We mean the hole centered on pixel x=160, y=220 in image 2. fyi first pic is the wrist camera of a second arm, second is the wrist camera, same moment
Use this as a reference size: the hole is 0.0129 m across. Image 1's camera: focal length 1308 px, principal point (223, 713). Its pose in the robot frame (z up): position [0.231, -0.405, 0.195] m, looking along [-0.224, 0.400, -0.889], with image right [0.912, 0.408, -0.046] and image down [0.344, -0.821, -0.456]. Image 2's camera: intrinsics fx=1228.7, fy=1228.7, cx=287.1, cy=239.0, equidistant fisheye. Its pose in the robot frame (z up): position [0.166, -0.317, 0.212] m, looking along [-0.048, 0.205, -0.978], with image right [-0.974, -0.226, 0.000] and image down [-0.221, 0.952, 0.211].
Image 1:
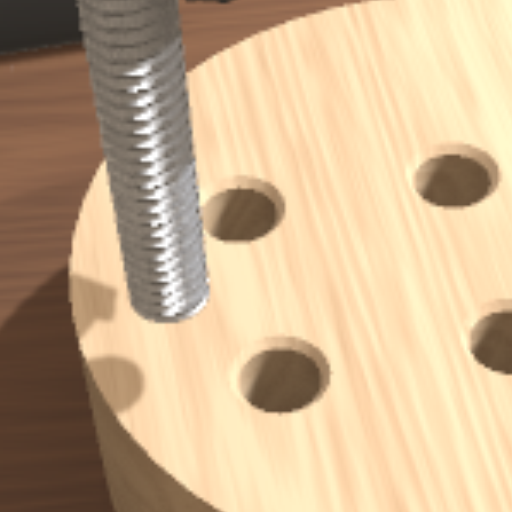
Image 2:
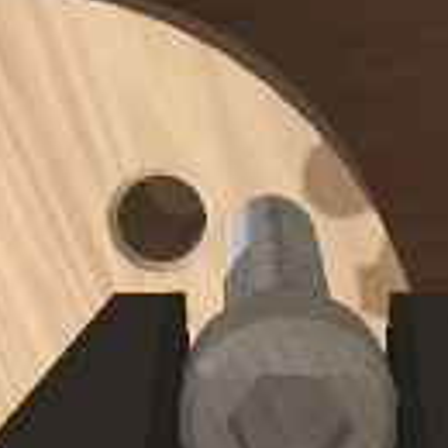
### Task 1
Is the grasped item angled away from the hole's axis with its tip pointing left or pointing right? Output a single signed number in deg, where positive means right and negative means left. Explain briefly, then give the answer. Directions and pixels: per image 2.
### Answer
Tip at (270, 237)
50 mm back along its center line: (284, 376)
If it were straight, that would be at (263, 352)
The difference has a component of 21.1 px right
At about 10.94 px/mm, that's 21.1 / 10.94 = 1.9 mm
Its rear end leans asin(1.9 / 50) = 2° that way, so its tip points left
So: -2
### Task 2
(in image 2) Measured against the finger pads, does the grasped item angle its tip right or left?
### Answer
Left
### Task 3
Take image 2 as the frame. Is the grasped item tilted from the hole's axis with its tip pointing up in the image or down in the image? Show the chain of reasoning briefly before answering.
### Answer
Tip at (270, 237)
50 mm back along its center line: (284, 376)
If it were straight, that would be at (263, 352)
The difference has a component of 24.6 px down in the image
At about 10.38 px/mm, that's 24.6 / 10.38 = 2.4 mm
Its rear end leans asin(2.4 / 50) = 3° that way, so its tip points up in the image
So: Up
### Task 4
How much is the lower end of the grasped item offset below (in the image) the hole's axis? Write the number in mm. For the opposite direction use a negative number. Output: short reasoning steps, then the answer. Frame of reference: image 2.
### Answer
Tip at (270, 237), hole at (160, 220)
Gap along the axis ≈ 14.3 mm
Pushed straight in, it lands at (272, 216)
Its miss has a component of 3.9 px up in the image
Scale that way ≈ 6.9 px/mm
Offset = 3.9 / 6.9 = 0.6 mm
So: -0.6
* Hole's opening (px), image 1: (279, 374)
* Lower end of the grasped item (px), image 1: (169, 296)
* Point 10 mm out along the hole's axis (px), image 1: (279, 327)
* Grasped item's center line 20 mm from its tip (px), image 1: (153, 178)
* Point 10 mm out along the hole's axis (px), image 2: (153, 235)
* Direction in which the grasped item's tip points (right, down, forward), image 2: [-0.04, -0.26, 0.97]
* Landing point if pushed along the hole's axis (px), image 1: (177, 365)
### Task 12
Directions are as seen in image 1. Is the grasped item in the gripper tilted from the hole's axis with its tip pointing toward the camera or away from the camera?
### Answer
Toward
